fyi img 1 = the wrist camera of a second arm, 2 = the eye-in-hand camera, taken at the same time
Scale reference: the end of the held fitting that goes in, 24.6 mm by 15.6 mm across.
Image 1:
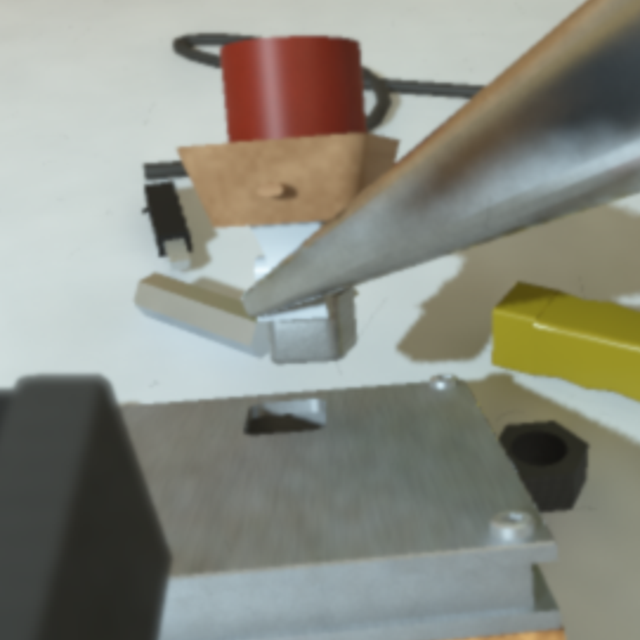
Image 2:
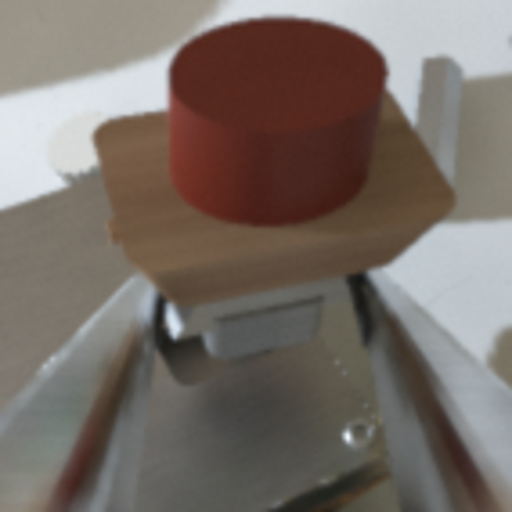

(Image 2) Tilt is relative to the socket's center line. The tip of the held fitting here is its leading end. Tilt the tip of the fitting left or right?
Right

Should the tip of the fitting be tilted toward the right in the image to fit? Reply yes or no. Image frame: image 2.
yes

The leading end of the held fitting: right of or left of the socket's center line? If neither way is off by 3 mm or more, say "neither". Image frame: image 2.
Right

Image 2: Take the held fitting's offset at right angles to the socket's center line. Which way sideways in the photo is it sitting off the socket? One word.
right

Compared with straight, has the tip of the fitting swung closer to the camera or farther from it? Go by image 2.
closer

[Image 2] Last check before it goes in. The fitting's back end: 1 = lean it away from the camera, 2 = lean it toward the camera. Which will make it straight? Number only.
2

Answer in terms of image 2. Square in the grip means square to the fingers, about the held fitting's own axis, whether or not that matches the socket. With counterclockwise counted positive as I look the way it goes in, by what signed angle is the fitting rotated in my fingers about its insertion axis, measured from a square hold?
17°

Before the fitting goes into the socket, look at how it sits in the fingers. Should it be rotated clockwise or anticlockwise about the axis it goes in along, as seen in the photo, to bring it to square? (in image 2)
It should be rotated clockwise.

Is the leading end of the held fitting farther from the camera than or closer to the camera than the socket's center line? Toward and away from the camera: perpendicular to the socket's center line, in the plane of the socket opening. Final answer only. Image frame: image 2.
Closer

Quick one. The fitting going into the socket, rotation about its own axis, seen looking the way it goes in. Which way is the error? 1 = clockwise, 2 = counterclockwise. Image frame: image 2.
1

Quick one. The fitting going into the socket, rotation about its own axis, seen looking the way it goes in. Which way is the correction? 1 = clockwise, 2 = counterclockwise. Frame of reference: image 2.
2
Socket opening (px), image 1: (286, 416)
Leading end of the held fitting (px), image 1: (316, 353)
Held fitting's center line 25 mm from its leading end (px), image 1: (306, 239)
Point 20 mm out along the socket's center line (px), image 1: (278, 324)
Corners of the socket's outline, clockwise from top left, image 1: (250, 404), (325, 398), (325, 429), (241, 436)
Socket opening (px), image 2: (216, 339)
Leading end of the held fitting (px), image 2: (256, 322)
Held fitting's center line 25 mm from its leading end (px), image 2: (263, 244)
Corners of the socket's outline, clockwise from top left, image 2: (149, 334), (250, 292), (284, 345), (180, 391)
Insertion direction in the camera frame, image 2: [0.00, 0.62, 0.78]
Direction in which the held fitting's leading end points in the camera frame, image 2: [-0.04, 0.65, 0.76]
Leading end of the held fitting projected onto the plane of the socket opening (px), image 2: (256, 352)
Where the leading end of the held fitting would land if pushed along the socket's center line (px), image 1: (320, 406)

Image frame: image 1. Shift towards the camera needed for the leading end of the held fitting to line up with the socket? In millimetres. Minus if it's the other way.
6.1
